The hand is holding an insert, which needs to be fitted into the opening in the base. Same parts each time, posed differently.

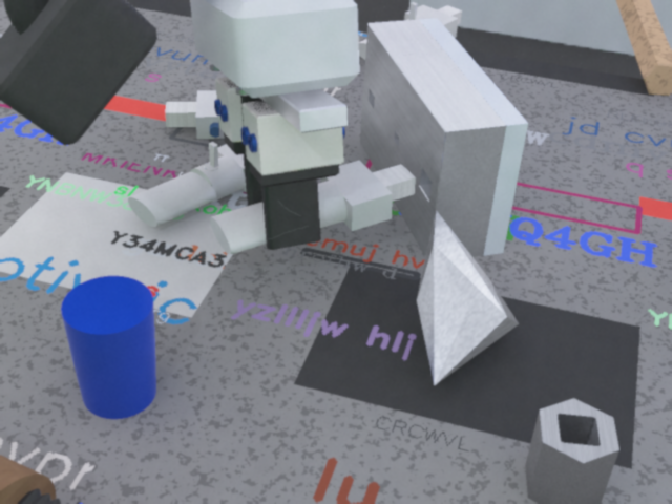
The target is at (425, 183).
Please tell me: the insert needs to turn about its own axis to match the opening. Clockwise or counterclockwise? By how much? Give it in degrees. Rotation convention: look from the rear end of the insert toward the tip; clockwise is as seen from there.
Clockwise, 0.2°
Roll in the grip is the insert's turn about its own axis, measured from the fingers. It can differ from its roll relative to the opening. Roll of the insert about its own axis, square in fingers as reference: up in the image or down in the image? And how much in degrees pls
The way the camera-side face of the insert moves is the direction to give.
Down, 14.8°
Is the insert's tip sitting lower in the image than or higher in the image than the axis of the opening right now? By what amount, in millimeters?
Higher, 2.3 mm
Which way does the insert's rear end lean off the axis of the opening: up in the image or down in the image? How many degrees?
Down, 9.1°
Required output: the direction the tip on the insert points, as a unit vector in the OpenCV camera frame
[0.89, -0.29, 0.35]

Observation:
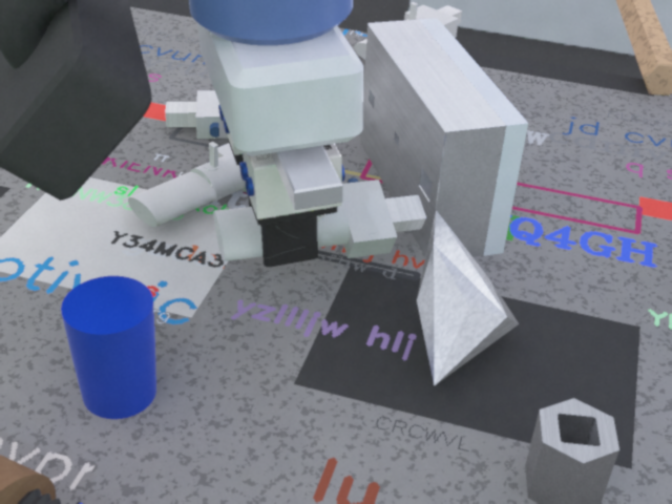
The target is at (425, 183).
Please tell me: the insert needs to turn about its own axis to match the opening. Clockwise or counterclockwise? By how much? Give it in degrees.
Counterclockwise, 22.8°
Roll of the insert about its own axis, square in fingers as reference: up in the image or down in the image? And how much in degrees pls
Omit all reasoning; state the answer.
Down, 22.7°
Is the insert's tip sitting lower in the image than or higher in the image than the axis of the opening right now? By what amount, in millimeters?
Lower, 9.1 mm
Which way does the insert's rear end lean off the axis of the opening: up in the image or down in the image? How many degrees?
Up, 0.4°
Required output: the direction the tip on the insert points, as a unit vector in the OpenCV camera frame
[0.95, -0.12, 0.28]
